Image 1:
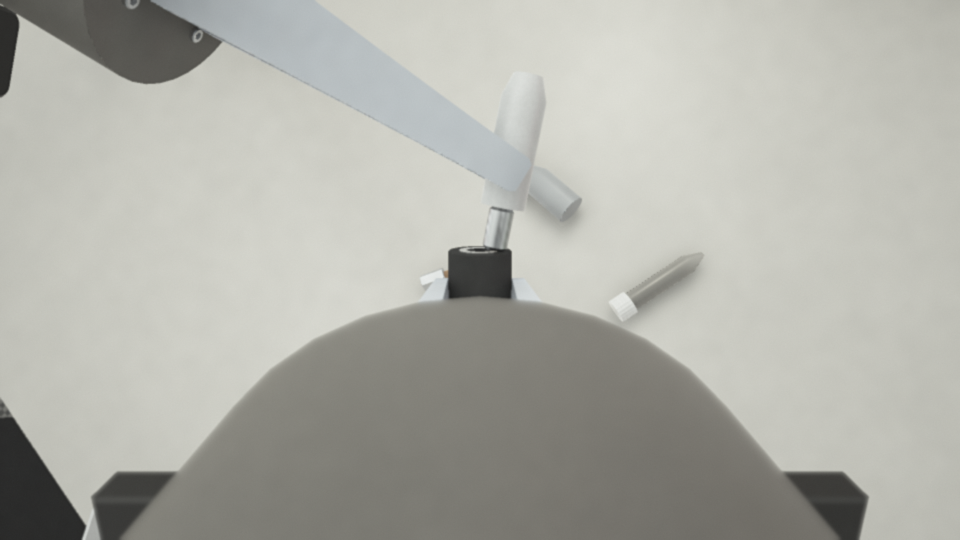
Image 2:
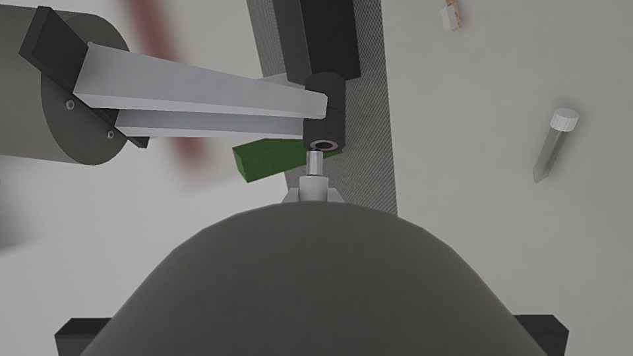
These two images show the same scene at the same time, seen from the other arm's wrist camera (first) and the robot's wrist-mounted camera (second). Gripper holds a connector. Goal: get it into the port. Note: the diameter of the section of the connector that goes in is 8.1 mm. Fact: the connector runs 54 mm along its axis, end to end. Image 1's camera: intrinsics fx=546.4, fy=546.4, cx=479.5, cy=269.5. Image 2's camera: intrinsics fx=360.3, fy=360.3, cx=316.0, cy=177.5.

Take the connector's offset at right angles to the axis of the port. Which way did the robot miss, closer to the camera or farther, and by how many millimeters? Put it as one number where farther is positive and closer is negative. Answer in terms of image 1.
-4 mm
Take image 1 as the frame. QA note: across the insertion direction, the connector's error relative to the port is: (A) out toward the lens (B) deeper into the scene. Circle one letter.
A
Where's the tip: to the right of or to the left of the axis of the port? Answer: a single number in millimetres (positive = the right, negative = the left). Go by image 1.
5
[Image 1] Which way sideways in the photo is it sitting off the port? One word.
right
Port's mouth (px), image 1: [480, 250]
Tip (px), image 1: [494, 249]
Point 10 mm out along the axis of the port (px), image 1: [480, 219]
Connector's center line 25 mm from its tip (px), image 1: [509, 172]
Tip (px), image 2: [315, 149]
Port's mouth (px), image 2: [323, 145]
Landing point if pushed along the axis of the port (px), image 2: [315, 148]
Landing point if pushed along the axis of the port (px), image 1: [494, 251]
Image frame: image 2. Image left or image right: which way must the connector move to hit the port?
Image right
